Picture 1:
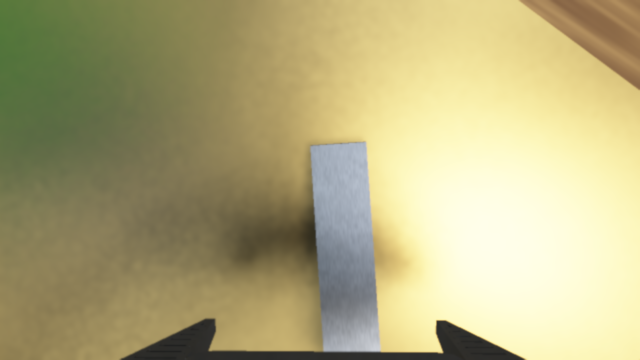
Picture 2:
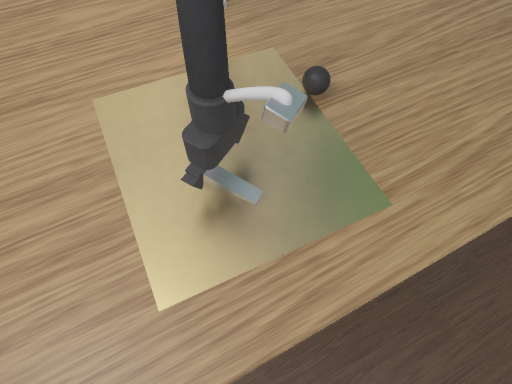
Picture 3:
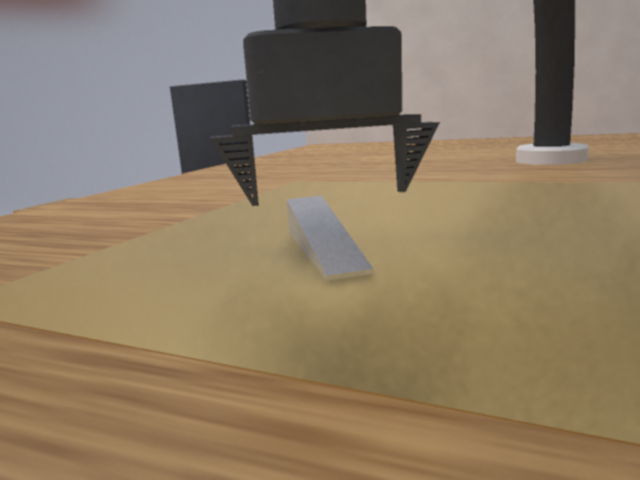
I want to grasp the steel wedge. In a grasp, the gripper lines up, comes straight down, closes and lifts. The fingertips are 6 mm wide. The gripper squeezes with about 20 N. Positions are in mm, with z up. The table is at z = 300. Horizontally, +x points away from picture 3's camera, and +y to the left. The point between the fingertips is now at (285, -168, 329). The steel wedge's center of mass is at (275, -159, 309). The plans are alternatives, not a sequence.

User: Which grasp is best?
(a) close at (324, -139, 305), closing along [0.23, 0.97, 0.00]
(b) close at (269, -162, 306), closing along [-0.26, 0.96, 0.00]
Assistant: (b)

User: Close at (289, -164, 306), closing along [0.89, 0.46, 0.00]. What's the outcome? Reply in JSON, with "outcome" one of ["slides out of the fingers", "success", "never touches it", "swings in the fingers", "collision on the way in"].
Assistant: {"outcome": "slides out of the fingers"}

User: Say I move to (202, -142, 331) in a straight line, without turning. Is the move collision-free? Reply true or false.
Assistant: true

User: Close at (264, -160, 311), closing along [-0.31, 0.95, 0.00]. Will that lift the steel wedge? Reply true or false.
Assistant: true

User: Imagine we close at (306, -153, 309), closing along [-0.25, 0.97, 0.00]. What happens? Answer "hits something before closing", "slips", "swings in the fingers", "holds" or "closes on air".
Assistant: holds

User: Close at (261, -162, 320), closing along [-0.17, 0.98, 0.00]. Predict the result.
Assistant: The fingers miss it, and close on air.

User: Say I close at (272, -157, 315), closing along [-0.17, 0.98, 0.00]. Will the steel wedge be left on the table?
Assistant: No
